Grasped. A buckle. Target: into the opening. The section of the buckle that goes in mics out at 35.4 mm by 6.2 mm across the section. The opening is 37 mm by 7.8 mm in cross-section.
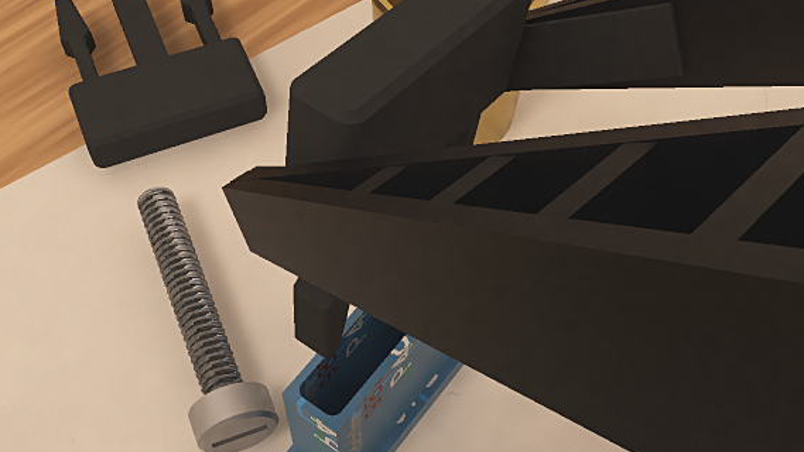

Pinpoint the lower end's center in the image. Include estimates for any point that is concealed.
[375, 283]

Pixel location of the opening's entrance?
[387, 320]

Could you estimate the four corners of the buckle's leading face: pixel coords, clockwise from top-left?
[292, 336], [417, 217], [449, 236], [326, 359]

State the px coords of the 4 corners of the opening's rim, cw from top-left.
[434, 230], [473, 253], [334, 419], [294, 391]

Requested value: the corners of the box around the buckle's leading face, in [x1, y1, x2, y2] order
[292, 217, 449, 359]

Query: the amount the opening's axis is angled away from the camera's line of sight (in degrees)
28.6°

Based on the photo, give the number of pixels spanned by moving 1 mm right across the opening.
6.3

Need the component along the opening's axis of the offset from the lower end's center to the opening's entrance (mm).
9.3 mm

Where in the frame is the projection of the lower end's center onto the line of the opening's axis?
[387, 290]

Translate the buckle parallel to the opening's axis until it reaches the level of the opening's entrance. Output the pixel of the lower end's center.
[375, 314]

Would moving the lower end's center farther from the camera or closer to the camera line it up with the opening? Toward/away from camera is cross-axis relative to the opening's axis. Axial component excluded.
Closer

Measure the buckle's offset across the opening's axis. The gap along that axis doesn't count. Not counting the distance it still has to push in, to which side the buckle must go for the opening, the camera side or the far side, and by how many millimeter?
To the camera side, 1.1 mm.

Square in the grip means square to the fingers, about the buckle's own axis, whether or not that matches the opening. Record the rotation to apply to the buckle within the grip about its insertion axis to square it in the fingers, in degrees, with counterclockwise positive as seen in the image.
-6.5°

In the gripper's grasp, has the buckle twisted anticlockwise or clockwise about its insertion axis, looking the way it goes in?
Anticlockwise

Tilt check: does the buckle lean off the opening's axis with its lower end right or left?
Left

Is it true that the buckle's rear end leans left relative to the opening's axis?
No

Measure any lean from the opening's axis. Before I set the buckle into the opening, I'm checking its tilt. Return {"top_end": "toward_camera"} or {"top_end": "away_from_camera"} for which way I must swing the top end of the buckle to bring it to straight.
{"top_end": "toward_camera"}

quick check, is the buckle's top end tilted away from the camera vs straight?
yes

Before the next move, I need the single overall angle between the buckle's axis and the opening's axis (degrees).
11.9°
